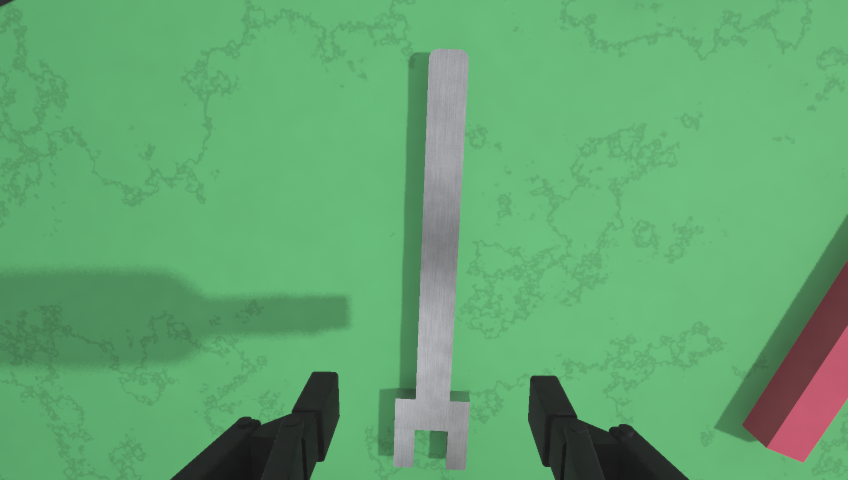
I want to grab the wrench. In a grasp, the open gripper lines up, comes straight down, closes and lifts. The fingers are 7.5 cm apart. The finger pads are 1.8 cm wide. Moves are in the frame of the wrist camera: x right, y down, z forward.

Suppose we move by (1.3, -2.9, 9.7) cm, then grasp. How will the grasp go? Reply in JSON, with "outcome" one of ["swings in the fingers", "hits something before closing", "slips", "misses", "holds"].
{"outcome": "holds"}

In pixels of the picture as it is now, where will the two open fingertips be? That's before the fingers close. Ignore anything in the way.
(390, 293) and (513, 295)

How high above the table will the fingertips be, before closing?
0.6 cm

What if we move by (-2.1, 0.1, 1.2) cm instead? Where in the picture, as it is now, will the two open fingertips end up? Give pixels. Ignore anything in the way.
(295, 388) and (472, 391)

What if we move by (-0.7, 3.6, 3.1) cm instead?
(337, 449) and (499, 452)

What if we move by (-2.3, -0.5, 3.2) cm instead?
(303, 362) and (463, 364)

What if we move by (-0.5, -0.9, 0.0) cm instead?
(326, 372) and (516, 376)

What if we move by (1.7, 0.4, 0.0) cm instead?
(381, 405) and (571, 409)

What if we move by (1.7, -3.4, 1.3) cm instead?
(385, 305) and (561, 308)

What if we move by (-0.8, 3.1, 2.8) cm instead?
(332, 441) and (496, 445)
